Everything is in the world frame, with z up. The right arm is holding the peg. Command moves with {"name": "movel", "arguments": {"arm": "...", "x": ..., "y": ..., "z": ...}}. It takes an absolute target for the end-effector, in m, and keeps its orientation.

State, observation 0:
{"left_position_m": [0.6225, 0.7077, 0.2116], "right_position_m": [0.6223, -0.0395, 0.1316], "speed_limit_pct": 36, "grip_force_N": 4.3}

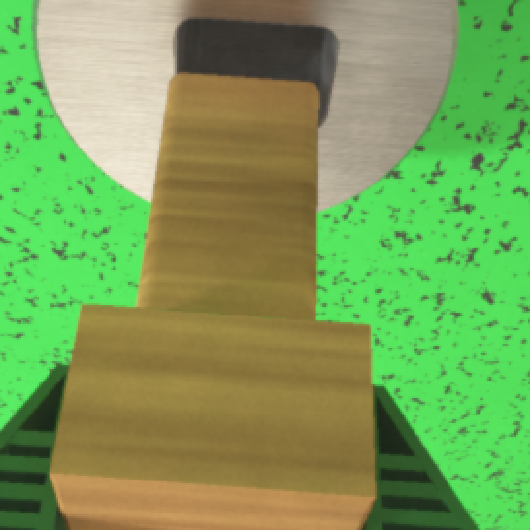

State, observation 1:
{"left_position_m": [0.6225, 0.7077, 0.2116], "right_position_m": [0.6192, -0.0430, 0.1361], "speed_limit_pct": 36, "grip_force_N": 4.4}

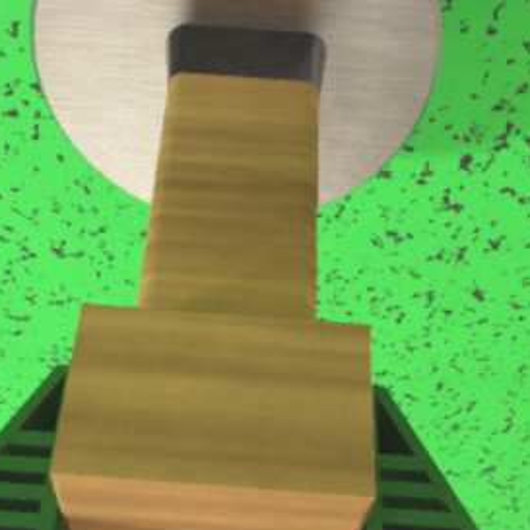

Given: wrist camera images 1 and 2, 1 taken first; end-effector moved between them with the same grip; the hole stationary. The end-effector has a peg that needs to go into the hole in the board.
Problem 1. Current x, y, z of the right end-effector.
[0.6192, -0.0430, 0.1361]

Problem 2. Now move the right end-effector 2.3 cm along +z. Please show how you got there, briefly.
Now at [0.6192, -0.0430, 0.1361]
Move by [0.0000, 0.0000, 0.0230]
x: 0.6192 + 0.0000 = 0.6192
y: -0.0430 + 0.0000 = -0.0430
z: 0.1361 + 0.0230 = 0.1591
Answer: {"name": "movel", "arguments": {"arm": "right", "x": 0.6192, "y": -0.0430, "z": 0.1591}}

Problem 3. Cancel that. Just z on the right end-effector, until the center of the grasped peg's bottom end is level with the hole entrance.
{"name": "movel", "arguments": {"arm": "right", "x": 0.6192, "y": -0.0430, "z": 0.1231}}

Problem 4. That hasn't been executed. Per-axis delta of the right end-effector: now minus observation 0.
[-0.0031, -0.0035, 0.0045]
